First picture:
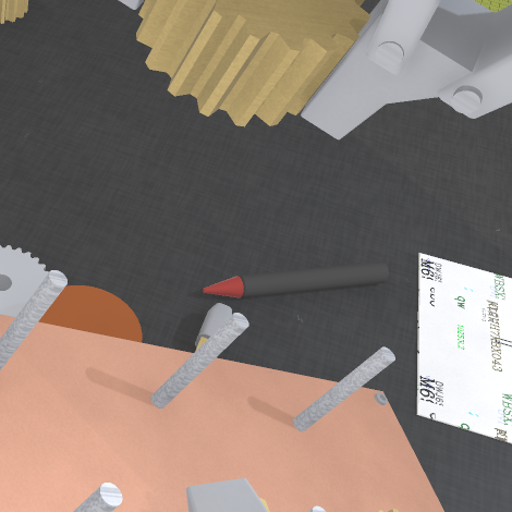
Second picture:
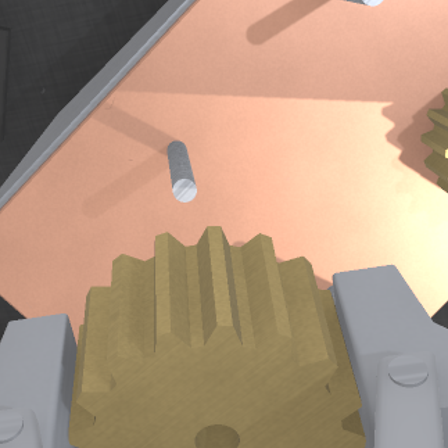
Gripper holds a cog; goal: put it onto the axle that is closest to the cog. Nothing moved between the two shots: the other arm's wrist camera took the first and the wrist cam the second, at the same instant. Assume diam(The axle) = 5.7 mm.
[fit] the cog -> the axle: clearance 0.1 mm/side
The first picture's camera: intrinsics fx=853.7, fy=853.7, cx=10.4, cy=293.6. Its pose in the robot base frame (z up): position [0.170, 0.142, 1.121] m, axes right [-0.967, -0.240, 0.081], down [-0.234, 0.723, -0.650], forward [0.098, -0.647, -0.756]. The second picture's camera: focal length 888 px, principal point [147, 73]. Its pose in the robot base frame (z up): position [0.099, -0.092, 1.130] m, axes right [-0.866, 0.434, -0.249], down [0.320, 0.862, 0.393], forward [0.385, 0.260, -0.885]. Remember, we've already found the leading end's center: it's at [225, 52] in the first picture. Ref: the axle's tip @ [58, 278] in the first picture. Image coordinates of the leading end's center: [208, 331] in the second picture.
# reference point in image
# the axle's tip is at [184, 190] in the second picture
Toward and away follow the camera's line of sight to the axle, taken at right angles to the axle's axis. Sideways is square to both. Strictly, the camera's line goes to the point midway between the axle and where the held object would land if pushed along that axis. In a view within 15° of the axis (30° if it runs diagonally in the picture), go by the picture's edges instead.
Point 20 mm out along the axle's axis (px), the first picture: [96, 227]
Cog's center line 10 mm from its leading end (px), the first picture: [248, 15]
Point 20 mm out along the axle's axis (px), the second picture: [189, 214]
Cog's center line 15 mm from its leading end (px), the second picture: [214, 408]
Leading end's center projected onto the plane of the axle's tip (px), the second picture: [183, 200]
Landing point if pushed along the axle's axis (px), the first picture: [53, 280]

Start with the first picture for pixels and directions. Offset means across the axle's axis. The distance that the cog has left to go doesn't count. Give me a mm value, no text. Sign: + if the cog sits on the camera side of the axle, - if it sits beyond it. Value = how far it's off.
2.3

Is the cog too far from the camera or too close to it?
Too close to the camera, by 2.3 mm.

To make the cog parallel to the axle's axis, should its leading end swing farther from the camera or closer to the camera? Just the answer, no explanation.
Closer

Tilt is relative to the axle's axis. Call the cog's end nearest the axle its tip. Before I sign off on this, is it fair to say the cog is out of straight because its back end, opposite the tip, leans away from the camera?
No

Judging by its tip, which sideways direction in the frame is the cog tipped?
Right

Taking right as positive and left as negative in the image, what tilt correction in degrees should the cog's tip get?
-4°
